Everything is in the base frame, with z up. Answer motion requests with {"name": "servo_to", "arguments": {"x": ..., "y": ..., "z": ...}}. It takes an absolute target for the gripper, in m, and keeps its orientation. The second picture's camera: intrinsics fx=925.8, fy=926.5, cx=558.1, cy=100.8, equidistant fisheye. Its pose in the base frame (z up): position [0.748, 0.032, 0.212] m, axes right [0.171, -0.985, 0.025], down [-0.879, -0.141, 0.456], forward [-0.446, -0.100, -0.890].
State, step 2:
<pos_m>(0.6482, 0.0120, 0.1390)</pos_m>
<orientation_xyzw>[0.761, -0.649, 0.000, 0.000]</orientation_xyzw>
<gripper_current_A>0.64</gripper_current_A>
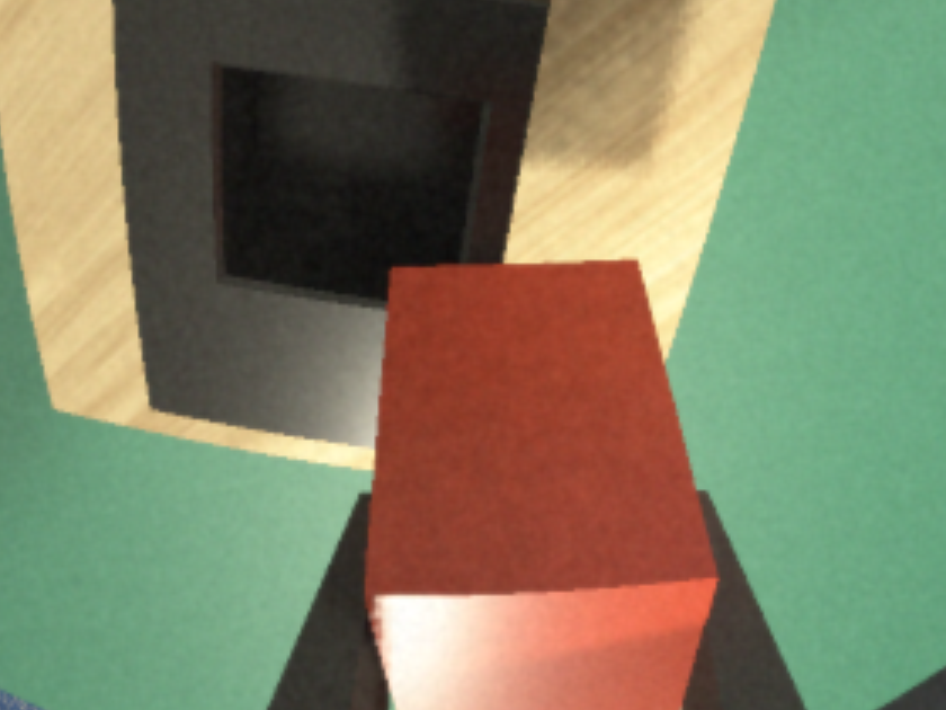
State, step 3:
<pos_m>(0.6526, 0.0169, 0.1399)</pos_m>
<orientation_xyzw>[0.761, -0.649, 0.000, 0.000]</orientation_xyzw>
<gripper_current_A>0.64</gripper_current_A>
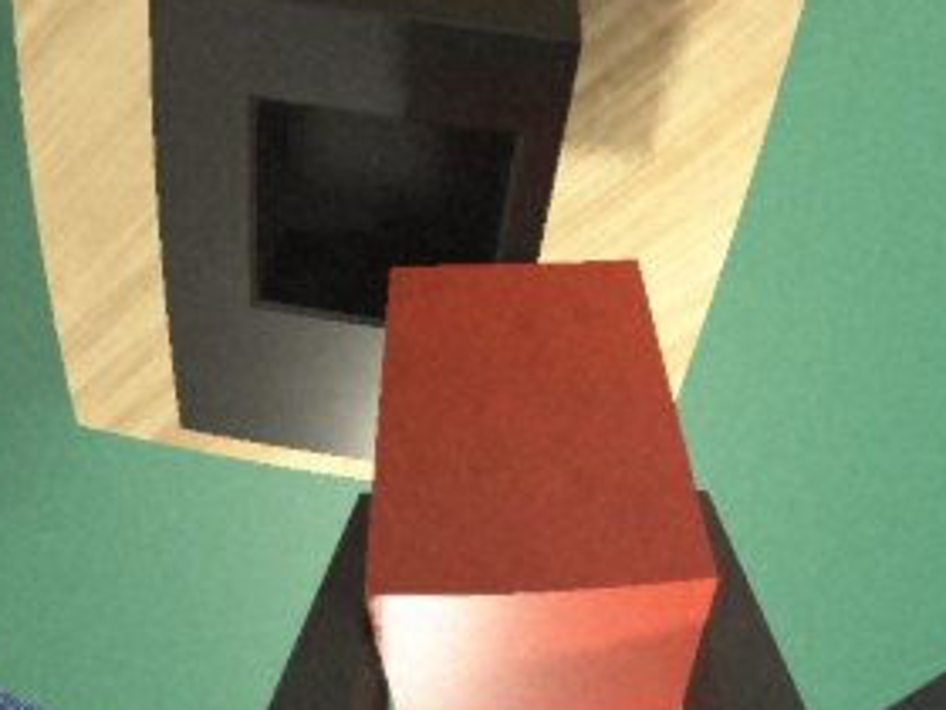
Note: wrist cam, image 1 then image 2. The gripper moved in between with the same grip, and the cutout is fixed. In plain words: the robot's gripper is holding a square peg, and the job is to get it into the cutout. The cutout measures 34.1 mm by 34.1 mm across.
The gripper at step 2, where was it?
(0.6482, 0.0120, 0.1390)
